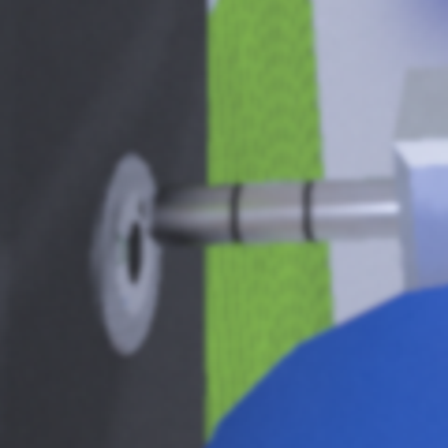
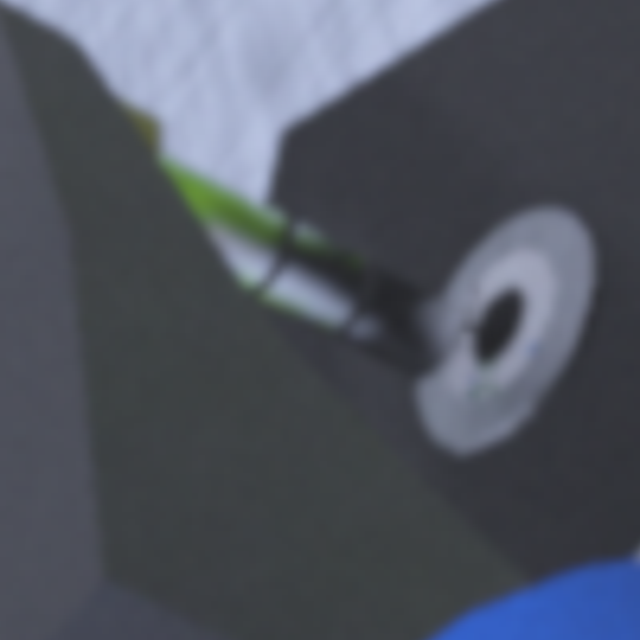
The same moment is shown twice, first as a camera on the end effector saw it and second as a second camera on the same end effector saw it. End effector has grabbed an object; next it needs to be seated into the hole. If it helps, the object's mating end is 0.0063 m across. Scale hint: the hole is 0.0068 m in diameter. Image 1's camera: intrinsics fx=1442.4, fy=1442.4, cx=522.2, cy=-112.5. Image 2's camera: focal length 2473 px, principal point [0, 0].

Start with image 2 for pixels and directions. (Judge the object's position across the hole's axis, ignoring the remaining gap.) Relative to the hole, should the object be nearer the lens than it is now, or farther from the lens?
Nearer

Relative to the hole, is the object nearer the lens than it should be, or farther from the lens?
Farther

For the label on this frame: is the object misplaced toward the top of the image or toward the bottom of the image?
Bottom

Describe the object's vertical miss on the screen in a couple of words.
Too far down
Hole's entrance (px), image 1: [134, 252]
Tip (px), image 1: [150, 217]
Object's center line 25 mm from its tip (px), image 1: [387, 208]
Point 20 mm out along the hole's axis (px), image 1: [322, 245]
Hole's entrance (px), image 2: [498, 325]
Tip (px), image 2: [443, 348]
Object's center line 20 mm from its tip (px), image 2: [234, 236]
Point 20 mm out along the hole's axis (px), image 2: [289, 211]
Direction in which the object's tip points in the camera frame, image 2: [0.84, 0.46, 0.27]
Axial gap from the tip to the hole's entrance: 2.2 mm
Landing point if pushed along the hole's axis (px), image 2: [465, 360]
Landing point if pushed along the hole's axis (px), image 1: [130, 217]

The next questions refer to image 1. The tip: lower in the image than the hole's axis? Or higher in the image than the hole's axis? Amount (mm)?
Higher, 3.6 mm

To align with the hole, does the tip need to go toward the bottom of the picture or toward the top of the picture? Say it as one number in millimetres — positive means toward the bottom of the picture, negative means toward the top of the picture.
3.6
